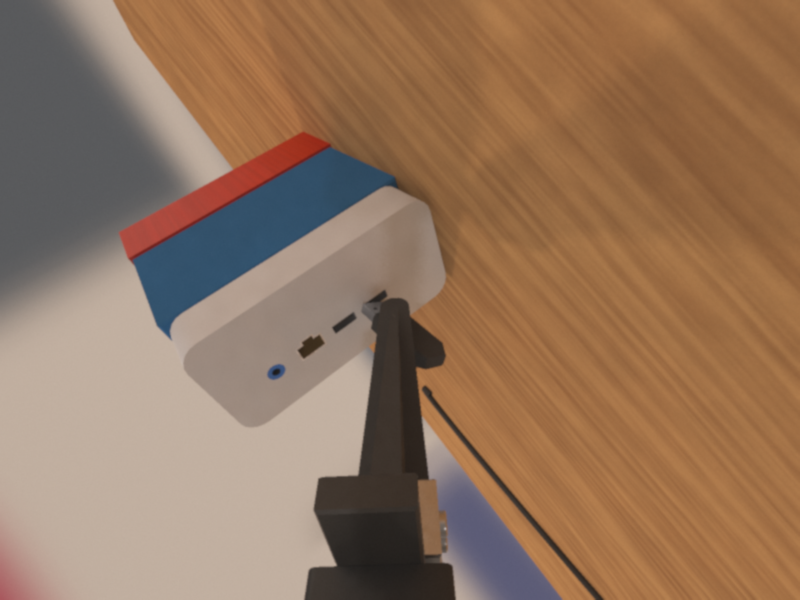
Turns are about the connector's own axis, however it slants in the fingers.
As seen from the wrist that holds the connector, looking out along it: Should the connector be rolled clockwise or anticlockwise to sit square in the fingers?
Anticlockwise

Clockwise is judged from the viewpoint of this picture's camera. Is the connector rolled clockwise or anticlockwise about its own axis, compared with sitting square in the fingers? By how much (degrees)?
22 degrees clockwise

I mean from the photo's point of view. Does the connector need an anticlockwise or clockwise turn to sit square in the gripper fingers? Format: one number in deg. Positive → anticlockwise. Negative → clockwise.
22
